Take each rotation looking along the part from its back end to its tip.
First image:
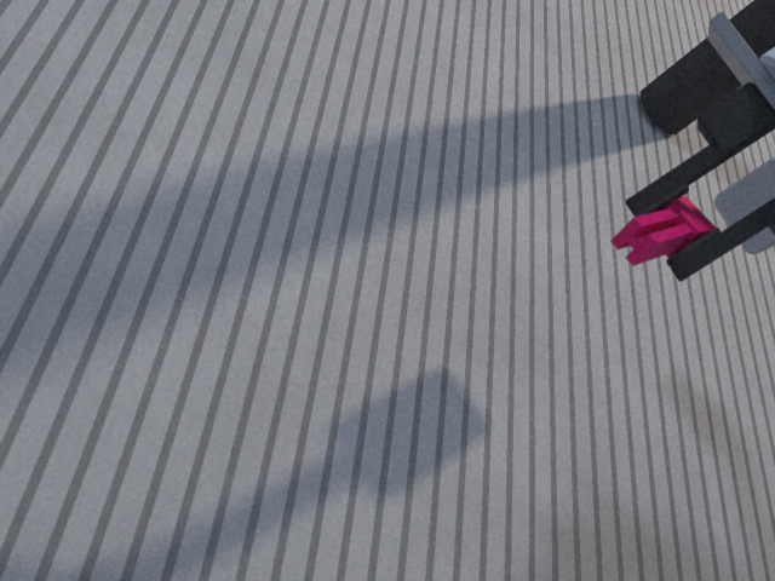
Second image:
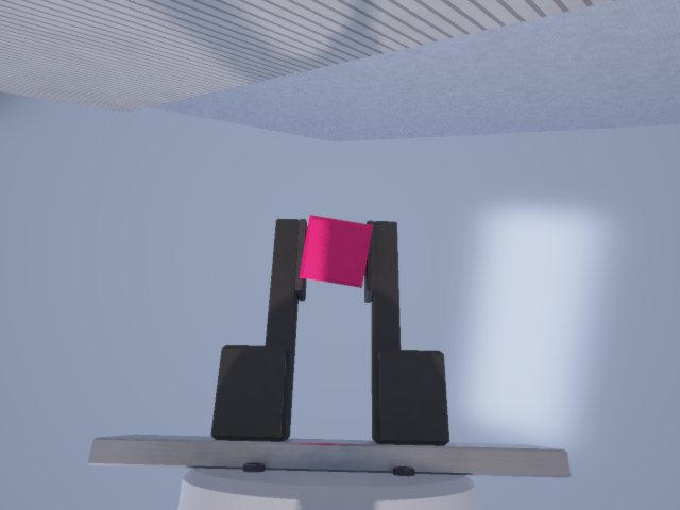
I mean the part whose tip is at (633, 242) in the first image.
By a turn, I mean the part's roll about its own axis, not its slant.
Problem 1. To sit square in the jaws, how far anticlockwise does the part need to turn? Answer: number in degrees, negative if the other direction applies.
8
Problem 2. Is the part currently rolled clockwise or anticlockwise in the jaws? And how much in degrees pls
clockwise, 8°
